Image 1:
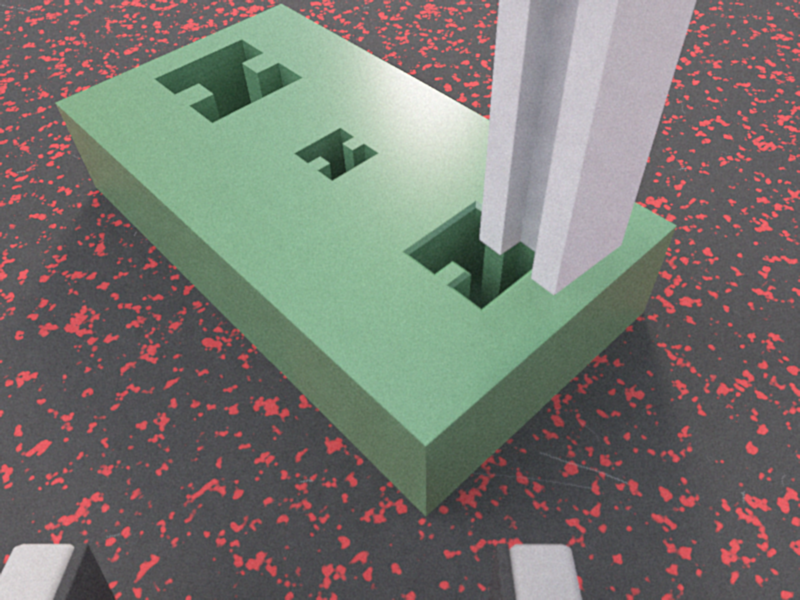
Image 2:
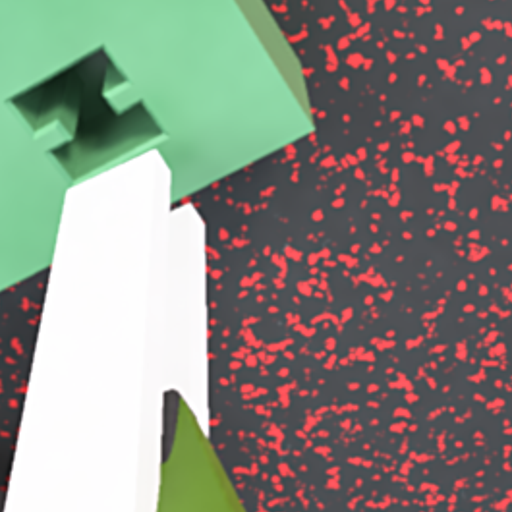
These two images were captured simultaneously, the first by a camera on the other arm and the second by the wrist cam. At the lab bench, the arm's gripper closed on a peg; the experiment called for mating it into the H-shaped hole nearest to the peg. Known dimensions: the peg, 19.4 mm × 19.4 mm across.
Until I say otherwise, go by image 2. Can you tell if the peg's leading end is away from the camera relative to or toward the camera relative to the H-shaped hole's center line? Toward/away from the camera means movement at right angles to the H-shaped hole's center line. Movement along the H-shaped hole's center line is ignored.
away
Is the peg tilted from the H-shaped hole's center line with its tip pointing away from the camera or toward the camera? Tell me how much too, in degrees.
0°
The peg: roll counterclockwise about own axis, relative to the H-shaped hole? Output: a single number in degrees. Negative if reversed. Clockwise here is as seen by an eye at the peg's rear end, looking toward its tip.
-3
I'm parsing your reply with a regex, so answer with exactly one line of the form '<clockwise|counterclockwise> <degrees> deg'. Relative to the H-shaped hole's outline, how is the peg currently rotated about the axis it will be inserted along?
clockwise 3 deg
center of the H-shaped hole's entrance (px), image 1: (478, 252)
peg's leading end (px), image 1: (549, 242)
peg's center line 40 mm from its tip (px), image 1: (585, 55)
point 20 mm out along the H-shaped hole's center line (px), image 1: (484, 182)
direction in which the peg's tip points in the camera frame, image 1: [0.03, 0.64, 0.76]
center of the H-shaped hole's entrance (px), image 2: (87, 119)
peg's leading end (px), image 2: (136, 207)
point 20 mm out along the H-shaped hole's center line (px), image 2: (77, 171)
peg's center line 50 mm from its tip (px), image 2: (121, 389)
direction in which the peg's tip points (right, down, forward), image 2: [0.00, -0.50, 0.86]
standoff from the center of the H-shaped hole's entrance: 13.0 mm
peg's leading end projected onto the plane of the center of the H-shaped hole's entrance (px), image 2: (139, 172)
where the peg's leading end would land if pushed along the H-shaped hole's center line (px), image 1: (541, 285)
